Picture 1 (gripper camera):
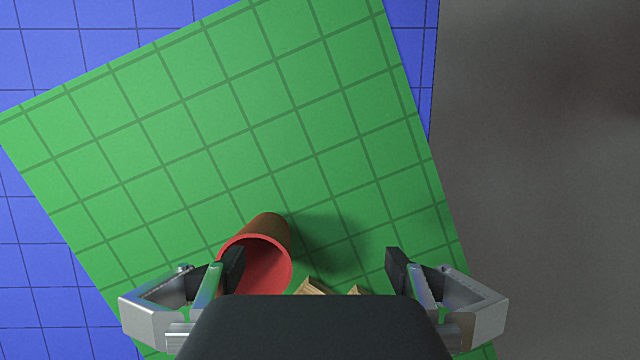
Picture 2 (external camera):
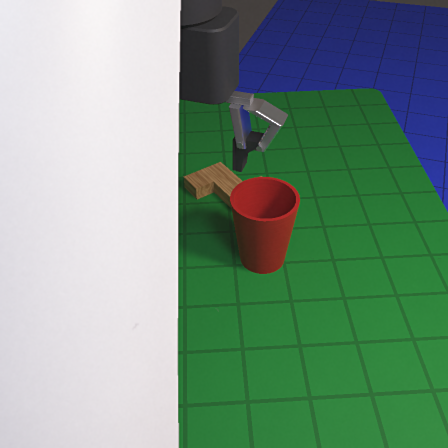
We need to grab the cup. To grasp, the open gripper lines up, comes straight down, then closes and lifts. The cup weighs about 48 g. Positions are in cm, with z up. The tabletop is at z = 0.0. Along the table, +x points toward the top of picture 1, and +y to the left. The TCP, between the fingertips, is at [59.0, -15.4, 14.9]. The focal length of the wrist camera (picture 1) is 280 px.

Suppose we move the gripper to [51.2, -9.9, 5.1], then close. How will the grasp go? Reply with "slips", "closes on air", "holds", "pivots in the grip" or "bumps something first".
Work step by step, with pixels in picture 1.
Open fingertips: [218, 281] and [301, 281]
Their height above the table: 5.1 cm
Way in: clear.
The fingers overlap it by 2.9 cm from their tips.
They meet a corner or a slope.
That's too steep for friction to hold.
Answer: slips

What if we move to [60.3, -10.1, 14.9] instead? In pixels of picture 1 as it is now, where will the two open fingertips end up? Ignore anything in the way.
[150, 237] and [293, 237]

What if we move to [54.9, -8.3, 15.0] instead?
[131, 322] and [265, 322]

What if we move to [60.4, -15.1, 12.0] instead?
[250, 216] and [371, 217]

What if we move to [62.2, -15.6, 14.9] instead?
[245, 203] and [390, 204]

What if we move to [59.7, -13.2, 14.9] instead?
[206, 245] and [347, 246]

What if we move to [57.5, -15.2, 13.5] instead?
[249, 268] and [375, 269]

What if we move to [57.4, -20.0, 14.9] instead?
[325, 281] and [460, 282]

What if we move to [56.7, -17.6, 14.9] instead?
[285, 291] and [420, 292]
